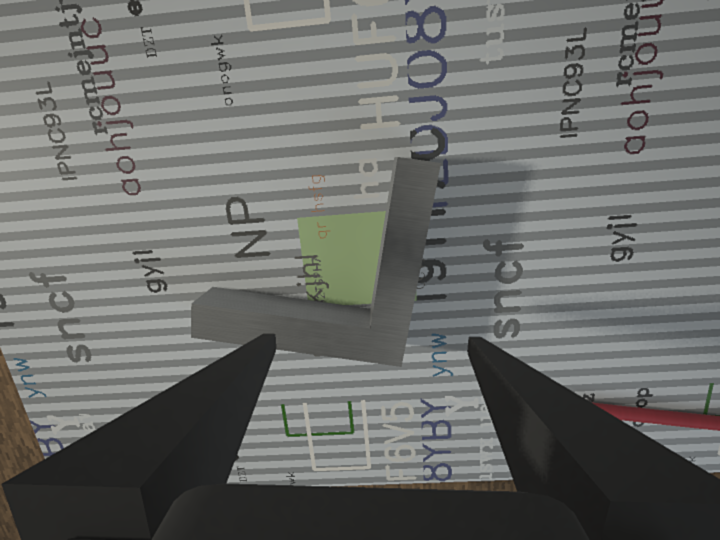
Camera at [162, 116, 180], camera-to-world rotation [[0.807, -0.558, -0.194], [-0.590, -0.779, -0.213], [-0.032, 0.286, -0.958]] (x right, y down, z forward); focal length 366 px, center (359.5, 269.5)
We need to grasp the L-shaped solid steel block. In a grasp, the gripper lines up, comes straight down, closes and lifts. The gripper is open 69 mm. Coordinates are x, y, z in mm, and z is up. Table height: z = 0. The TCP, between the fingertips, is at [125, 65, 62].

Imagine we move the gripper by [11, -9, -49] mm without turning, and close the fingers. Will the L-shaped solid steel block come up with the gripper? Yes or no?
Yes

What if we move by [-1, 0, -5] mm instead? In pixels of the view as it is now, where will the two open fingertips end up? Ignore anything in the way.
[277, 336] and [461, 339]

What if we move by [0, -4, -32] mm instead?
[300, 315] and [455, 317]

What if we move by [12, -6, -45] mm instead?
[326, 293] and [473, 294]
